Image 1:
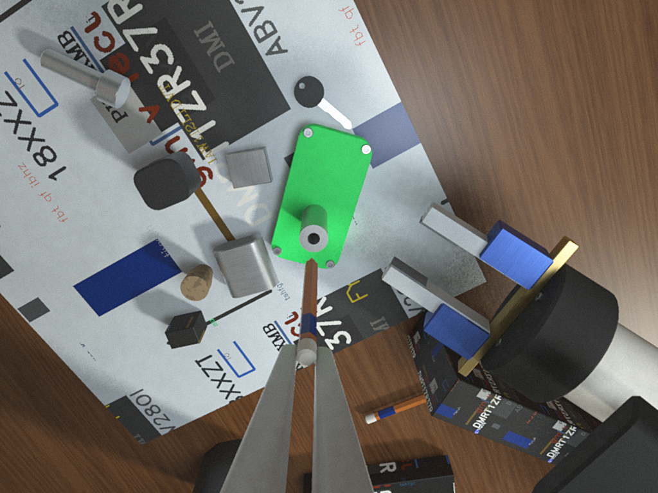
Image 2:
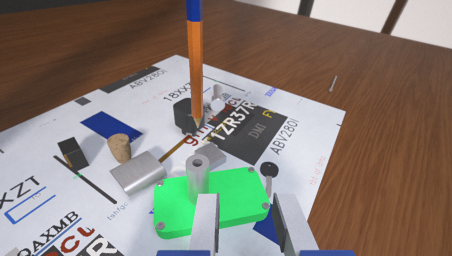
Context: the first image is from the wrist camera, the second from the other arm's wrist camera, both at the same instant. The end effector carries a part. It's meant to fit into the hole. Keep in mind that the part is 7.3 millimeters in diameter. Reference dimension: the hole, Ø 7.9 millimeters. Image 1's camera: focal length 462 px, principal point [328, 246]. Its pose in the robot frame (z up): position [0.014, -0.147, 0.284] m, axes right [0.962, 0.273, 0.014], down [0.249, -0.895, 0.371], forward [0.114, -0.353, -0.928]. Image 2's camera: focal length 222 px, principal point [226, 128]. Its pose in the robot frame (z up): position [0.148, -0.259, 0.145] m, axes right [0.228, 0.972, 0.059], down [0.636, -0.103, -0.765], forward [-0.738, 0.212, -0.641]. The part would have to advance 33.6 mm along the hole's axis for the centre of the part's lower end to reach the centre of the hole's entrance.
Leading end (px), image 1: [311, 257]
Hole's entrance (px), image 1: [313, 238]
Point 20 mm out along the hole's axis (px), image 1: [313, 250]
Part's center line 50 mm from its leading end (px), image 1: [309, 301]
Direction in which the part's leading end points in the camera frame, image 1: [-0.01, -0.37, 0.93]
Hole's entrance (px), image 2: [197, 162]
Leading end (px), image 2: [197, 127]
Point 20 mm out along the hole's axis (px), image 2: [196, 143]
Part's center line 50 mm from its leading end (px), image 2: [195, 53]
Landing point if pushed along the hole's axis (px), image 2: [198, 161]
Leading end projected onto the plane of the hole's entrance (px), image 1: [312, 236]
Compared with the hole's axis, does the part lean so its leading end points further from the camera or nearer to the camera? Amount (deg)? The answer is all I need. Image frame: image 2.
0°
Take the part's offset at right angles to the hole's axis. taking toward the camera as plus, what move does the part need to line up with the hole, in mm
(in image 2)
+1 mm
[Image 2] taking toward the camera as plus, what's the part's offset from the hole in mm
-1 mm
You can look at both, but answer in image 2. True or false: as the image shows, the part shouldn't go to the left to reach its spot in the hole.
False
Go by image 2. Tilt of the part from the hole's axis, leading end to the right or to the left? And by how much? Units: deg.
0°
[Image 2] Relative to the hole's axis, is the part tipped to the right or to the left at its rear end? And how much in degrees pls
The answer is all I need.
0°
